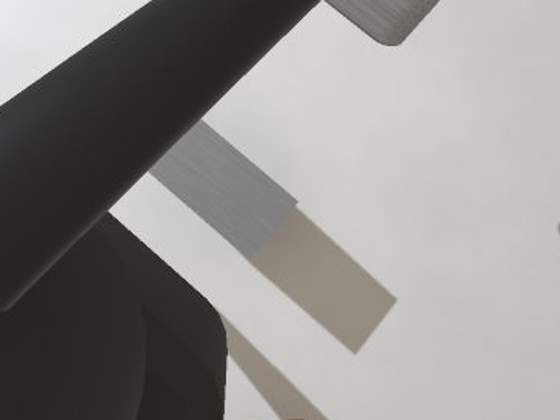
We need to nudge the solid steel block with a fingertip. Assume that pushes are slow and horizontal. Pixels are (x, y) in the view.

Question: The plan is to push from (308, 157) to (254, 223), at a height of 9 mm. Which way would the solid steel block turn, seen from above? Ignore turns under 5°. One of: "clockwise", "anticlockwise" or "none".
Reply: clockwise
